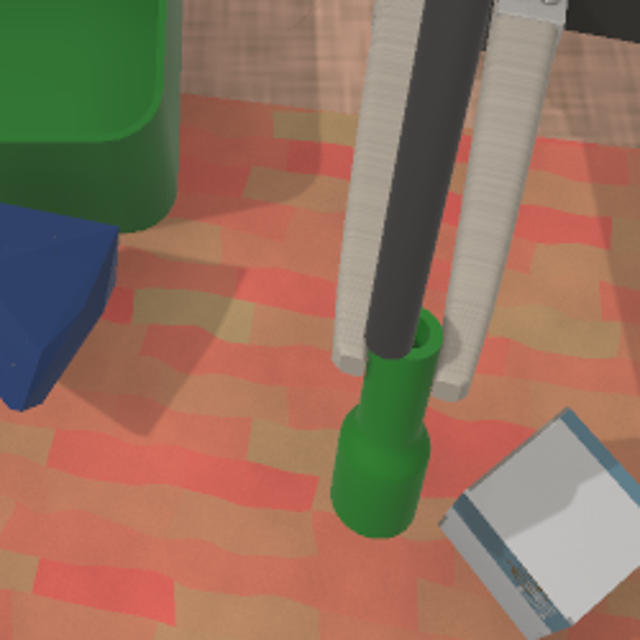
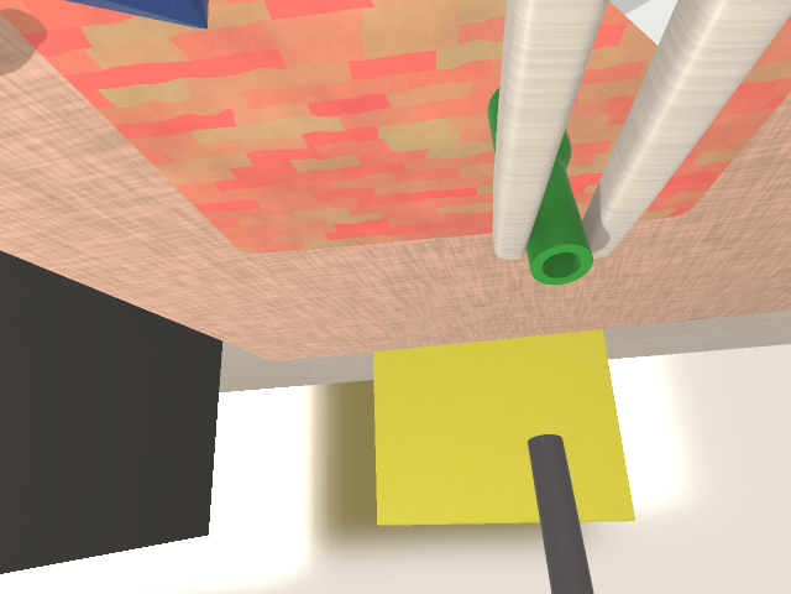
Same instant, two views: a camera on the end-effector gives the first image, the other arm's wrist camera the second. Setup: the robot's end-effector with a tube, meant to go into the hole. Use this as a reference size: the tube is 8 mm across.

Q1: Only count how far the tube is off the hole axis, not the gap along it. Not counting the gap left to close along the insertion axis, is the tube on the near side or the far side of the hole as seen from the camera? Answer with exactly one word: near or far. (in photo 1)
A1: near
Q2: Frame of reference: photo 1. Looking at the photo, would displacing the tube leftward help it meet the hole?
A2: No
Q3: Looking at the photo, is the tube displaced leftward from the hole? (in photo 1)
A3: Yes
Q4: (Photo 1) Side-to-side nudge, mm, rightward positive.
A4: 3.0 mm
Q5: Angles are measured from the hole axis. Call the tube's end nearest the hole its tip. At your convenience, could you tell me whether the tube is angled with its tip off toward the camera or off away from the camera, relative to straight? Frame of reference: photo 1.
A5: Away
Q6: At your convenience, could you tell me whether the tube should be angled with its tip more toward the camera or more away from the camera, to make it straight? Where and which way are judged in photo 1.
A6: Toward
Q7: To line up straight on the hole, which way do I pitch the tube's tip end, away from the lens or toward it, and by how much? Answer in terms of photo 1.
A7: Toward the lens, 2°
